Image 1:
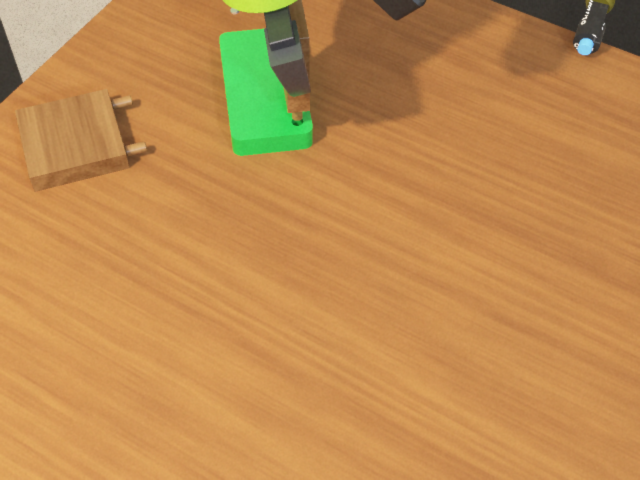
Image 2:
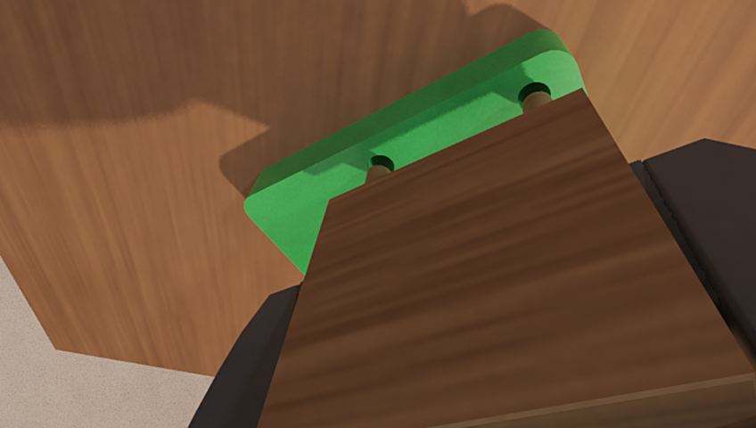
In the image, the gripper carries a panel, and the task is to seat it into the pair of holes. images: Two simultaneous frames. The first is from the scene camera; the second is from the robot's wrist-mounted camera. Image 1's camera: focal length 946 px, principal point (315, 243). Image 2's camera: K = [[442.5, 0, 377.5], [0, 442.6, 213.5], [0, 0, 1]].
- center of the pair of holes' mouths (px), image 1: (293, 97)
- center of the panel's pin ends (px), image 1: (293, 93)
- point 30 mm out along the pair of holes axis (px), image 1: (292, 63)
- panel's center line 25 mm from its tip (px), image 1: (292, 64)
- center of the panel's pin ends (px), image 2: (452, 142)
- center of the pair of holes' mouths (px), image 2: (451, 134)
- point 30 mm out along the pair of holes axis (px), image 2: (455, 209)
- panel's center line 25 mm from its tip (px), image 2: (454, 205)
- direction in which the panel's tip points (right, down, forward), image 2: [0.11, -0.63, 0.77]
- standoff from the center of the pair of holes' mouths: 3.8 mm
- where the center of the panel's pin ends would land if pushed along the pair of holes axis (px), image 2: (451, 134)
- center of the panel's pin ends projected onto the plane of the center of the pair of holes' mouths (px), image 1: (293, 97)

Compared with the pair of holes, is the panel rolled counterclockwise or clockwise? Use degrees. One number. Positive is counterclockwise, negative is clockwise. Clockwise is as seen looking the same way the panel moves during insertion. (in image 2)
0.0

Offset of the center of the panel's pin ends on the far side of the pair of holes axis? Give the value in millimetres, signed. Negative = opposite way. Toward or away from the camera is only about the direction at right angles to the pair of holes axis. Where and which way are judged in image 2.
0.0

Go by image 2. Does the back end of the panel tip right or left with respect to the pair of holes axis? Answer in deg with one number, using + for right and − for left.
0.0

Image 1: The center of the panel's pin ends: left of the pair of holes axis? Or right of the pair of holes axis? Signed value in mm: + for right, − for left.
0.0
